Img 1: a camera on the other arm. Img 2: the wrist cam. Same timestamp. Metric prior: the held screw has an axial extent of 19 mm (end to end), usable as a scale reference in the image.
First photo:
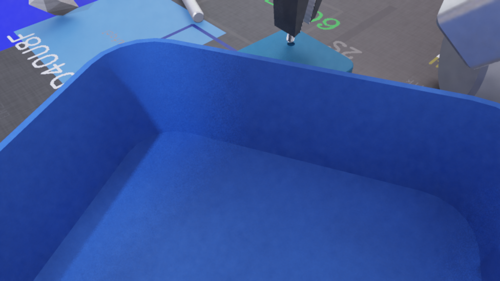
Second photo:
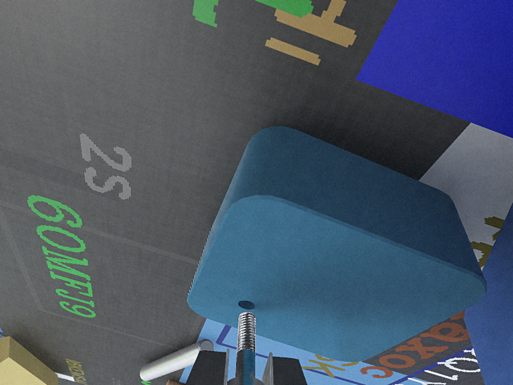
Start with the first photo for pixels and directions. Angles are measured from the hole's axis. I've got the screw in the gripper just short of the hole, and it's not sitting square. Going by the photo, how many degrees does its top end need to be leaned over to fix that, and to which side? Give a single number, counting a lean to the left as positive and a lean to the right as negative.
6°
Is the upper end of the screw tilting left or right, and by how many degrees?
Right, 6 degrees
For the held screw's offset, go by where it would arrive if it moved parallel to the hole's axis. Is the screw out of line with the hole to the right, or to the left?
left
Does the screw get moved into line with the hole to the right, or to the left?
right
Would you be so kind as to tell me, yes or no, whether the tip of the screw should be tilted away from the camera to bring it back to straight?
No
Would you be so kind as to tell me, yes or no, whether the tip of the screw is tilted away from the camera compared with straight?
Yes
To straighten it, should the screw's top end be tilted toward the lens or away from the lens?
Away from the lens, 12 degrees.
